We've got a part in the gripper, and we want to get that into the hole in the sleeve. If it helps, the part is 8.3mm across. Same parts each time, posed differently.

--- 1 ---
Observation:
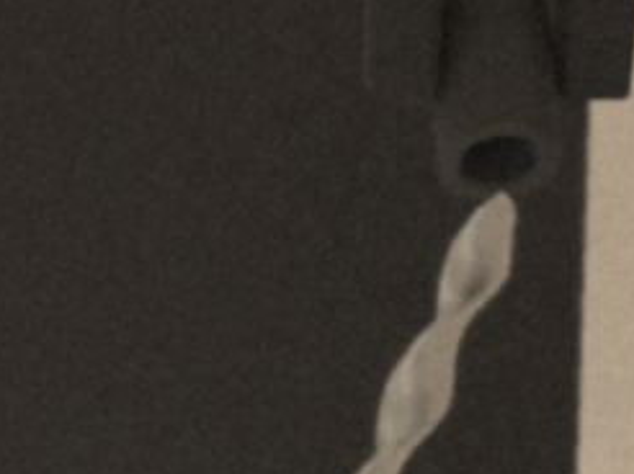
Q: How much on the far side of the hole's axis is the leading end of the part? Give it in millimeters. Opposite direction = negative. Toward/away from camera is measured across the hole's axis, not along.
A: 2.3

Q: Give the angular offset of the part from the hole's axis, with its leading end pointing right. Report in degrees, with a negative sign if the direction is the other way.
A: 25

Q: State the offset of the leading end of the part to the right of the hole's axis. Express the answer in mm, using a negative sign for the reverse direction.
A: -0.2
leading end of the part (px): [502, 211]

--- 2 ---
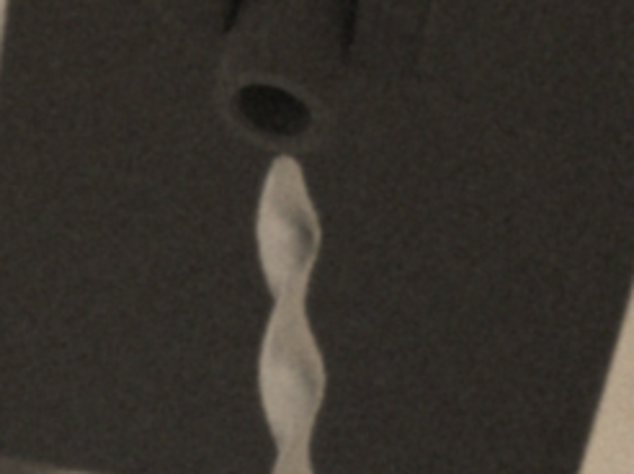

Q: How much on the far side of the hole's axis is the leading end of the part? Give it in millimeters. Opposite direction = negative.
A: 3.1

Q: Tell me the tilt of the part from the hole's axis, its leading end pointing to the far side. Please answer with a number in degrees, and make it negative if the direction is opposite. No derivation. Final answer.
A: 4

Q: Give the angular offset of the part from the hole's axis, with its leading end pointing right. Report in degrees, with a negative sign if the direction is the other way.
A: -16

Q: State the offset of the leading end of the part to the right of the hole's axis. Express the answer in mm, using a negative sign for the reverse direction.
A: 4.2
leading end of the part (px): [287, 173]

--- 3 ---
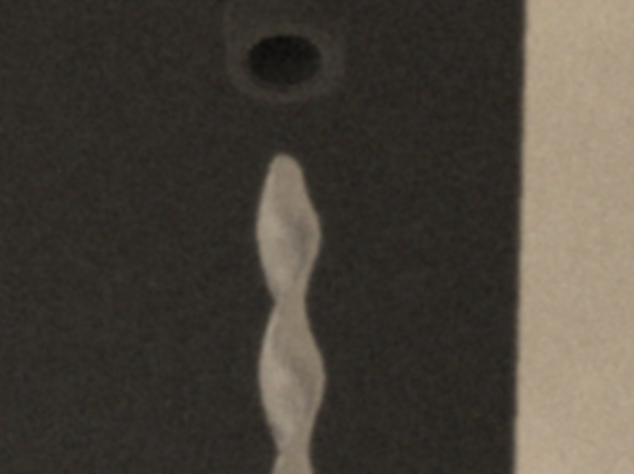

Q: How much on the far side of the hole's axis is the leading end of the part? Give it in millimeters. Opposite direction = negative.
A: 0.0

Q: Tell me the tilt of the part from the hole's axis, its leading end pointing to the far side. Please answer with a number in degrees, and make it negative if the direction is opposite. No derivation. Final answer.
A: 0

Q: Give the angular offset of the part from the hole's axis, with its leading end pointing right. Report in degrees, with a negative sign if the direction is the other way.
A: 0

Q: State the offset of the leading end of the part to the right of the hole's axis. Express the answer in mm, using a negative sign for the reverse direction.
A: 0.0
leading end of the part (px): [287, 173]

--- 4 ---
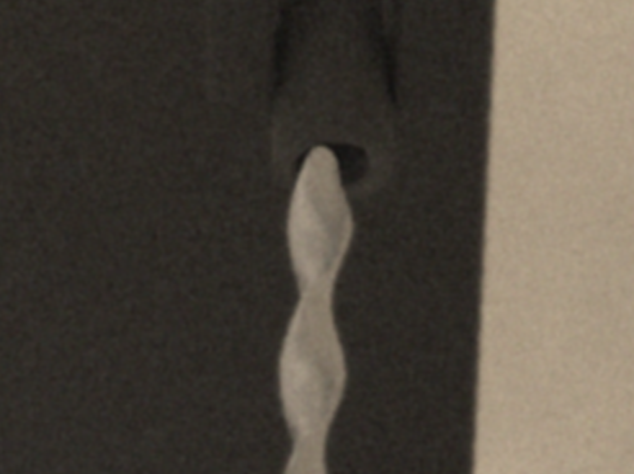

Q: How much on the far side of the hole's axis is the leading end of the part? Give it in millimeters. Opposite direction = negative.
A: -6.5

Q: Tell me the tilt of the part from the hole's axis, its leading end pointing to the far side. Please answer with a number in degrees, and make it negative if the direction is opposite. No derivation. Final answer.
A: -2

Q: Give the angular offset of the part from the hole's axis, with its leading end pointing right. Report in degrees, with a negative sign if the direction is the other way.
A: 4

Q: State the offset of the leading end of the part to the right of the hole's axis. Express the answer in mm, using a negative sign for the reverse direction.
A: -1.3
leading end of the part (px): [323, 164]

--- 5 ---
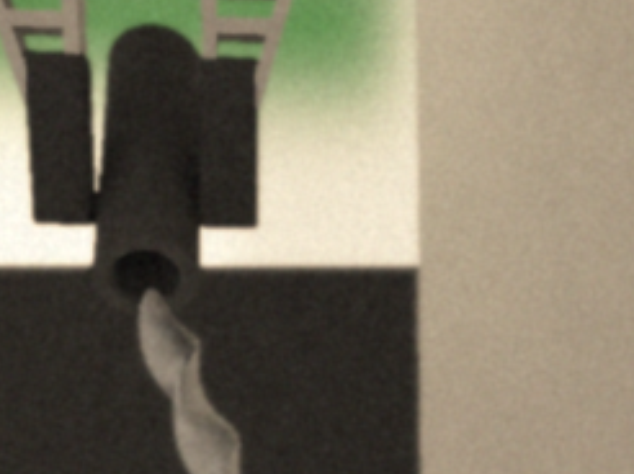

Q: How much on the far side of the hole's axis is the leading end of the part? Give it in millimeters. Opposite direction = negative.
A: 0.7

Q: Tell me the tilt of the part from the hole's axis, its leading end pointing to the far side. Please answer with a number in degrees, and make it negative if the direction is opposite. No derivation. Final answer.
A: 11

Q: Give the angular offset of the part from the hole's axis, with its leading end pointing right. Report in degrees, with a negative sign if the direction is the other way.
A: -15

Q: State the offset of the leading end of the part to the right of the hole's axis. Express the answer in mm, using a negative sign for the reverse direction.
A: 1.7
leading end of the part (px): [156, 309]

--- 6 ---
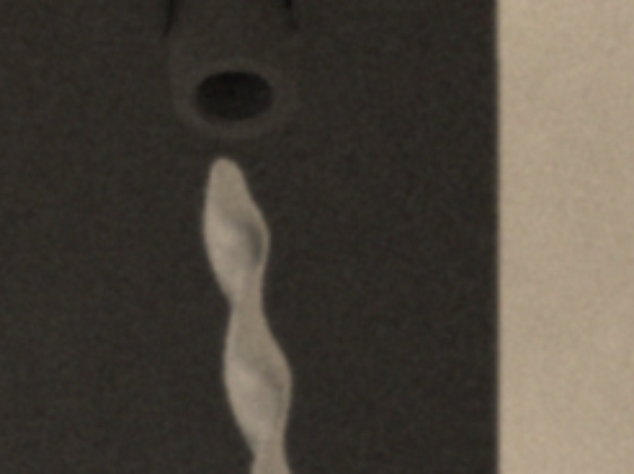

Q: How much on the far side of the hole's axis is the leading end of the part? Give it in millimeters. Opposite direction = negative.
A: 3.8

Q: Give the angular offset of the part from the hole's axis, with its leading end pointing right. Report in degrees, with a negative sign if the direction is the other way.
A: -6

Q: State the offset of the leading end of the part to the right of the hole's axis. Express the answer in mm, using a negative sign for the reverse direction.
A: -1.4
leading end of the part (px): [228, 176]

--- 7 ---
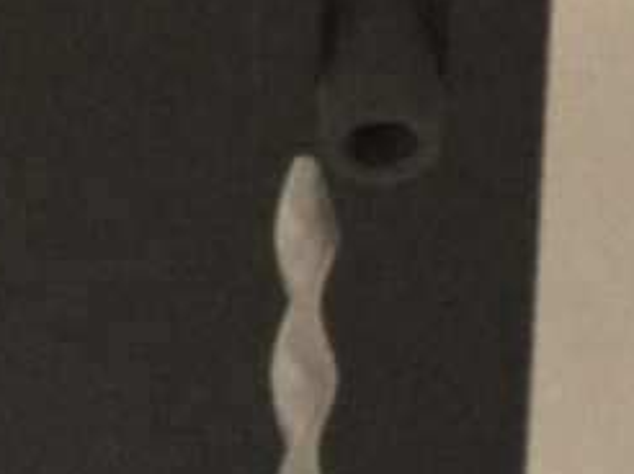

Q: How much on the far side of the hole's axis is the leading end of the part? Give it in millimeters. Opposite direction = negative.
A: -1.3

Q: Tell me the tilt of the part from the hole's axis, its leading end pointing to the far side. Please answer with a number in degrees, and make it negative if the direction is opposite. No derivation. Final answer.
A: 0

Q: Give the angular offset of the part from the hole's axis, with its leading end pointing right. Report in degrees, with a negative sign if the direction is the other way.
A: 1

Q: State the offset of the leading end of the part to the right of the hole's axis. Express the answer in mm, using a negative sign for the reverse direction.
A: -10.1
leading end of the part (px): [308, 174]

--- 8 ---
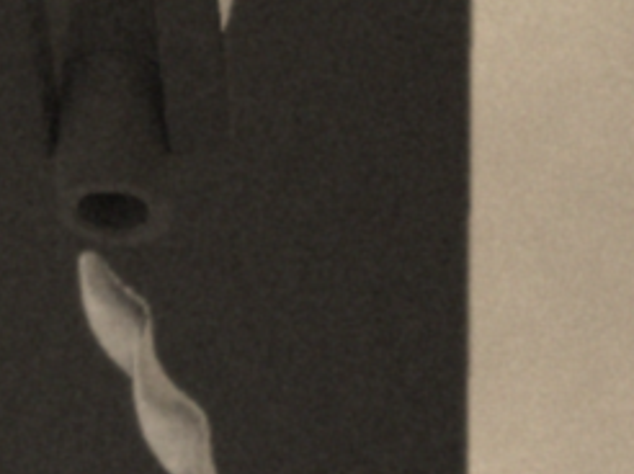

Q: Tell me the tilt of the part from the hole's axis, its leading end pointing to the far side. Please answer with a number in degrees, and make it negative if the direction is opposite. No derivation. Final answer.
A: 18

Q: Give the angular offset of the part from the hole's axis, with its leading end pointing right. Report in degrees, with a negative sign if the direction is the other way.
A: -21

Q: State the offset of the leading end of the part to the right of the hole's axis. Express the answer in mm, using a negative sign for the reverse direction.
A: -2.3
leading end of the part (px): [96, 270]
